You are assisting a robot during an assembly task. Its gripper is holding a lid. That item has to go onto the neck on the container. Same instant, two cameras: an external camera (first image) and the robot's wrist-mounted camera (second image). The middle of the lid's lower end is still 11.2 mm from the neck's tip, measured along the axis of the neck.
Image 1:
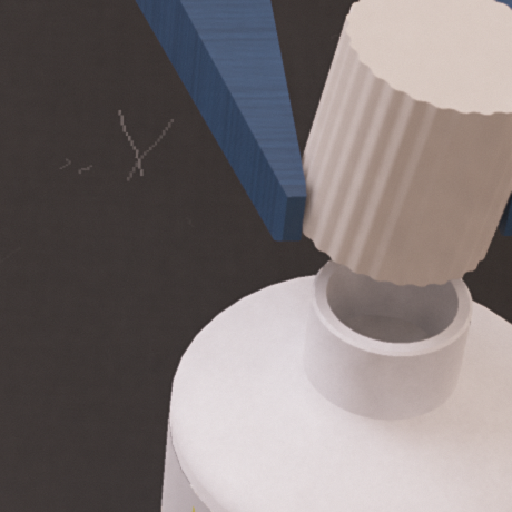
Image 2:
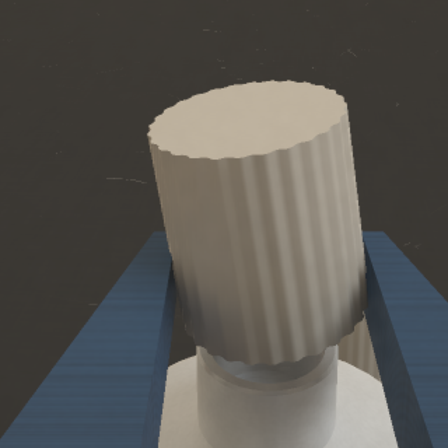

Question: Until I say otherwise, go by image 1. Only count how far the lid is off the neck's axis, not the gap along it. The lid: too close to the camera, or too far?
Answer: Too far
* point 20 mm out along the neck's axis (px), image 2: (268, 232)
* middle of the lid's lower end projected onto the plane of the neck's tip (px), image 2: (273, 362)
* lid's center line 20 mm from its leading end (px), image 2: (256, 182)
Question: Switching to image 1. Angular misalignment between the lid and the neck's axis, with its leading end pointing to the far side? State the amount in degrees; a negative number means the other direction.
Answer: -2
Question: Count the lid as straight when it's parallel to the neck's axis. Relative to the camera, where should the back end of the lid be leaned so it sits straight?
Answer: Toward the camera
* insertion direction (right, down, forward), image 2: [0.00, 0.97, 0.25]
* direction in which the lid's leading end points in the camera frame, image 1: [-0.14, 0.71, 0.69]
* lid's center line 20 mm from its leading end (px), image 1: (429, 108)
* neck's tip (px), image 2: (267, 342)
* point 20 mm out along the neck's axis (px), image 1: (410, 192)
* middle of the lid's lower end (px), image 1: (390, 216)
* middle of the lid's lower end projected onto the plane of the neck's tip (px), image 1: (380, 274)
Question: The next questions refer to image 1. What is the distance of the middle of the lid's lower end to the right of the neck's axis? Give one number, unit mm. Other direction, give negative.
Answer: -2.2
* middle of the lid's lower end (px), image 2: (274, 300)
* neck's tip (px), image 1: (392, 297)
